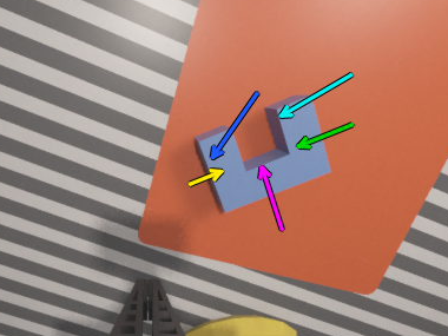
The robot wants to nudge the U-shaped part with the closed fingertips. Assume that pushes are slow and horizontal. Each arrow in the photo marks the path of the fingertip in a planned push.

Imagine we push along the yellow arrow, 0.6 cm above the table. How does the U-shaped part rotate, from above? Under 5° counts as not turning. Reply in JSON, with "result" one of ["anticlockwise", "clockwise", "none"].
{"result": "none"}
